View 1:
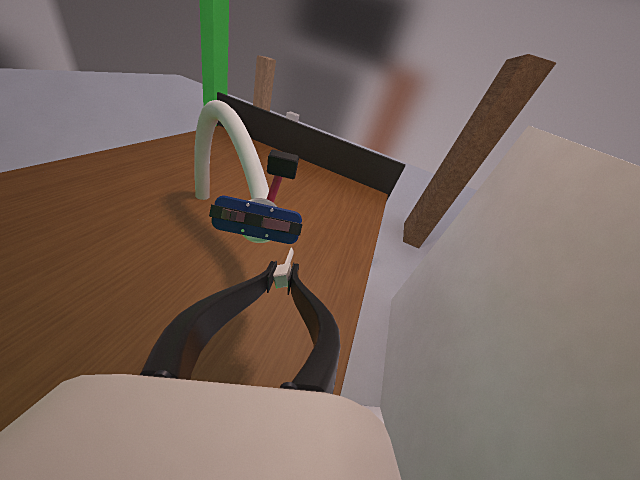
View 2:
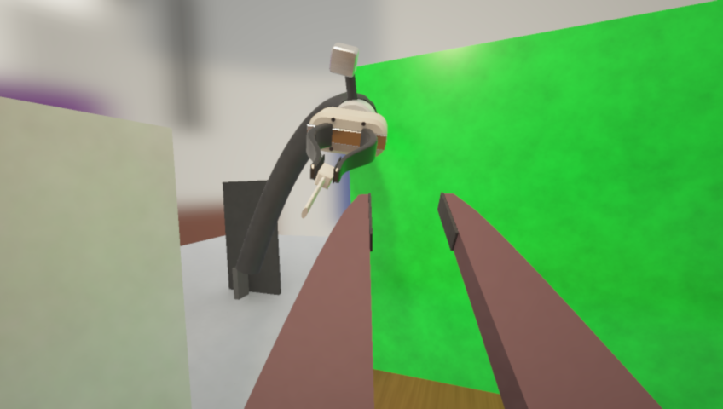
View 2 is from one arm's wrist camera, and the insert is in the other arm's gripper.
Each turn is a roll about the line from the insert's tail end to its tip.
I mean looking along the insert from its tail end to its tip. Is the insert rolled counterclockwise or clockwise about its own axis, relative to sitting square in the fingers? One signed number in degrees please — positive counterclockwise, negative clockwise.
16.0
